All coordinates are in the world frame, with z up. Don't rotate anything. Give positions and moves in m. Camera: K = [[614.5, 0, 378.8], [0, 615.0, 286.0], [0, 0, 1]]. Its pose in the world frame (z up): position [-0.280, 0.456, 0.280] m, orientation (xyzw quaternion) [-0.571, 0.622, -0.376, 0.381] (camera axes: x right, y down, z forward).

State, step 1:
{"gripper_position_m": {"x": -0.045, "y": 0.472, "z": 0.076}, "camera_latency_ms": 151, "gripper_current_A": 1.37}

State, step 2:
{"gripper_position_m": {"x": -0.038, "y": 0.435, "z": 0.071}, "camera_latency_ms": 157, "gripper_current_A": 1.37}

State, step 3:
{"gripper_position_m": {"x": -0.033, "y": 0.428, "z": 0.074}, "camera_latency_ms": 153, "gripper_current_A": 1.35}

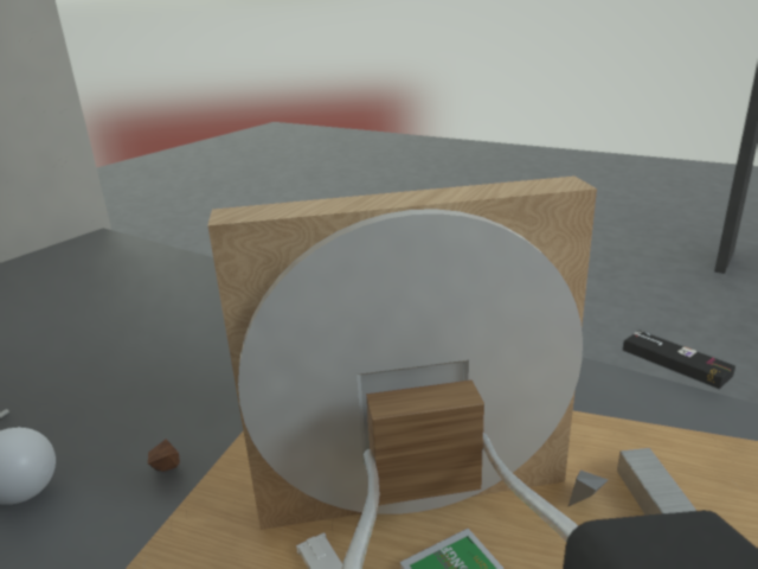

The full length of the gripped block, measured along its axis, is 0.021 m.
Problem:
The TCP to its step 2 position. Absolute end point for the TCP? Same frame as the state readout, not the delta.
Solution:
{"x": -0.038, "y": 0.435, "z": 0.071}
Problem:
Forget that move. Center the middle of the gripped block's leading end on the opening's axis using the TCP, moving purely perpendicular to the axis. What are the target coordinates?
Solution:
{"x": -0.033, "y": 0.428, "z": 0.074}
